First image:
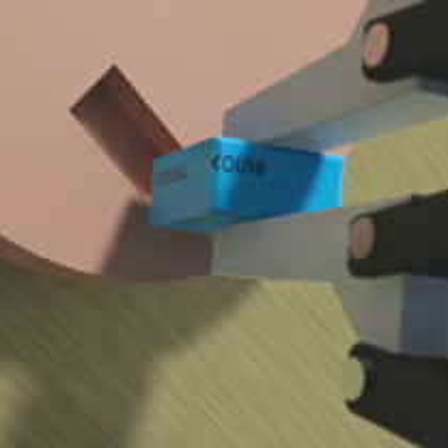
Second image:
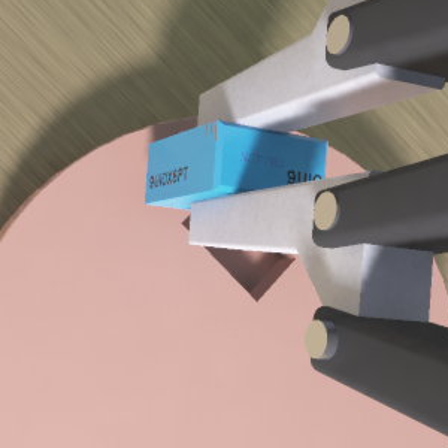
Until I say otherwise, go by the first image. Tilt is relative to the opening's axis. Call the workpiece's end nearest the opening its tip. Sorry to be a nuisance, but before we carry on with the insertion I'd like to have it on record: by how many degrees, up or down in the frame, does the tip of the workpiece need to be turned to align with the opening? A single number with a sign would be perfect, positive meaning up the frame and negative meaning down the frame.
+2°

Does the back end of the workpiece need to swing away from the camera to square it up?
Yes

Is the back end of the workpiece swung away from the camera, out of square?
No

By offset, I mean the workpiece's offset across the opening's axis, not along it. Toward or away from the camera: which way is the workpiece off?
Away from the camera

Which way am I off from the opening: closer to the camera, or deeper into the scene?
Deeper into the scene.

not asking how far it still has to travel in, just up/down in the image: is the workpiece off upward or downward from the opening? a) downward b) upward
a

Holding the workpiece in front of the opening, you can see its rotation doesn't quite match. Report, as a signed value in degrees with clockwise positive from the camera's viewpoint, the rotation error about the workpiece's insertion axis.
-39 degrees

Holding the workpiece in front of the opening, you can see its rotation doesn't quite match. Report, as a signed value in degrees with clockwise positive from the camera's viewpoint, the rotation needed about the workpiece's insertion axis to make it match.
+39 degrees
